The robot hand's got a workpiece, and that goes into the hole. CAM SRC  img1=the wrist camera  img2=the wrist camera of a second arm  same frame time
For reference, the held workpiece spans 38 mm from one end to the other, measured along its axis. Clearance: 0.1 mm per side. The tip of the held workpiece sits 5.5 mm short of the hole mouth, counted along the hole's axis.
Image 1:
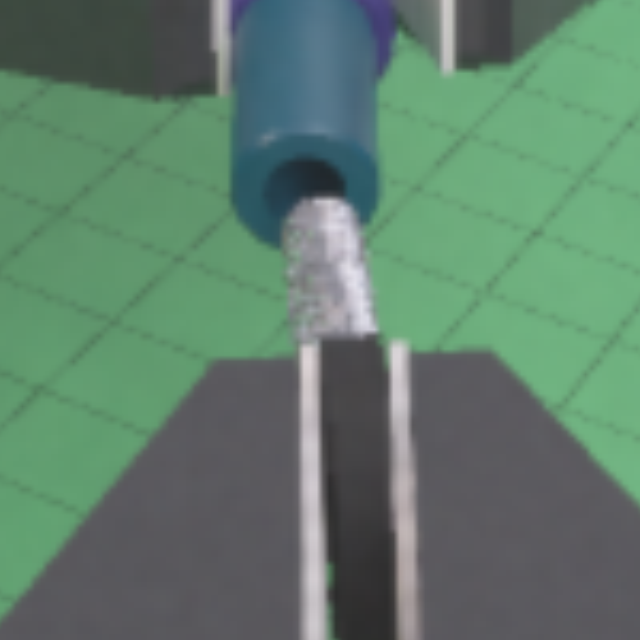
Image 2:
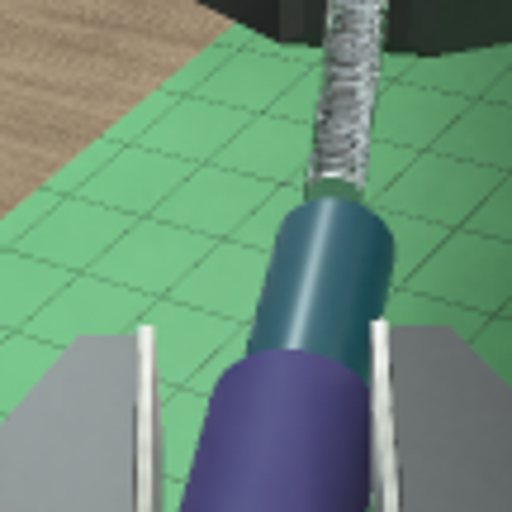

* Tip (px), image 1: [321, 233]
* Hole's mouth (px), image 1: [305, 193]
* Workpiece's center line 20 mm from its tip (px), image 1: [342, 386]
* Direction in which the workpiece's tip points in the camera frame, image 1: [0.00, -0.46, 0.89]
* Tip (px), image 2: [333, 197]
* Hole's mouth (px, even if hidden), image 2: [336, 244]
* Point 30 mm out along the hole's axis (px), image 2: [383, 41]
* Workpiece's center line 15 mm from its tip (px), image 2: [350, 76]
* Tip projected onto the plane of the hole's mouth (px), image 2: [323, 238]
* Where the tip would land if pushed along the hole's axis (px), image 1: [321, 186]
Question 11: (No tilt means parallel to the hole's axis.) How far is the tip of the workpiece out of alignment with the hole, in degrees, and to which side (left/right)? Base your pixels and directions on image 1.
3 degrees, left
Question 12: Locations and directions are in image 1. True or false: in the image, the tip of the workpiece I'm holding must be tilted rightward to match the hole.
True
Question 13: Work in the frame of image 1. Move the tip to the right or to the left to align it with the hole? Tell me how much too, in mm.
1.0 mm left
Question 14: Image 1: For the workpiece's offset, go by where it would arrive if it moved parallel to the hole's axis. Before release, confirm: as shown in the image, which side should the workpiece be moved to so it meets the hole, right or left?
Left
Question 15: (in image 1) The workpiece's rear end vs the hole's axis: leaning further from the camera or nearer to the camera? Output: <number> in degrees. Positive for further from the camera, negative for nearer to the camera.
-7
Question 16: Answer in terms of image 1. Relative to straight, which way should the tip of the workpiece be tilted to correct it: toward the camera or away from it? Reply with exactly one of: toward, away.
toward
